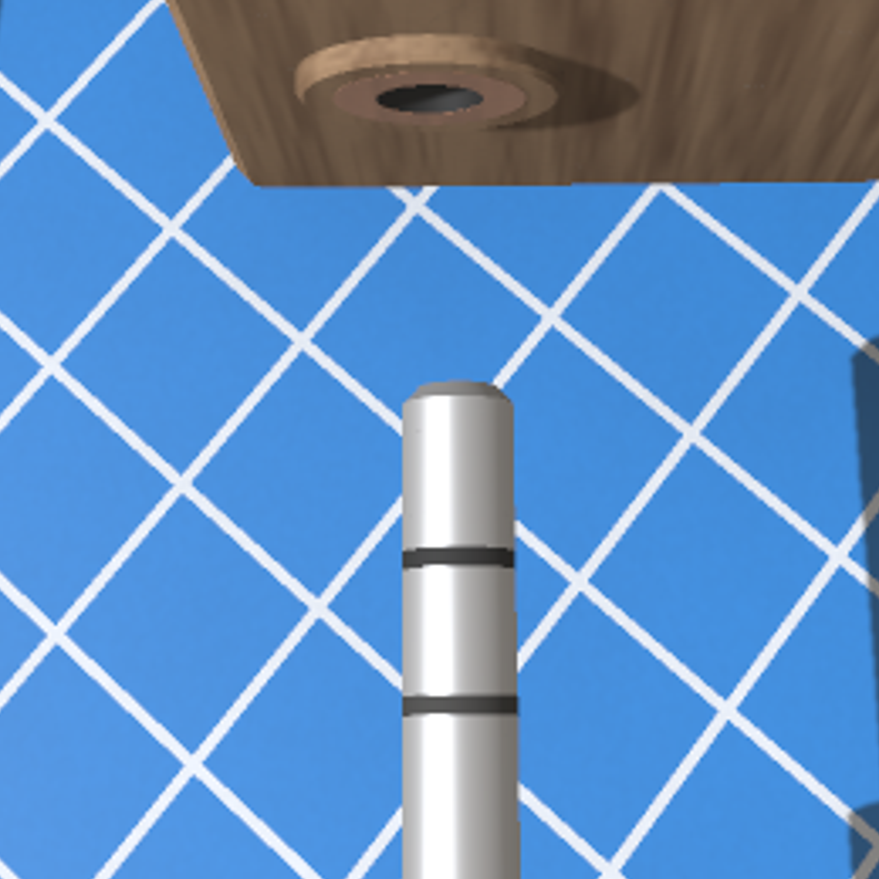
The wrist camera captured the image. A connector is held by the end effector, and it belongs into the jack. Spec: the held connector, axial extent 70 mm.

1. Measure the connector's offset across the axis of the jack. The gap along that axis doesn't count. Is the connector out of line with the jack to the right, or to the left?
right
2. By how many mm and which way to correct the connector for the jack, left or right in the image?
2 mm left
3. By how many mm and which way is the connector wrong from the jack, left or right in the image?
2 mm right
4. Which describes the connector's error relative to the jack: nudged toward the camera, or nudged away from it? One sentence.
It's nudged toward the camera.
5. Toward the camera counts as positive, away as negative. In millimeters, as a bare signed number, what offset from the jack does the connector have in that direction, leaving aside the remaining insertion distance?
4
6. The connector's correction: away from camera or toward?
Away from the camera.
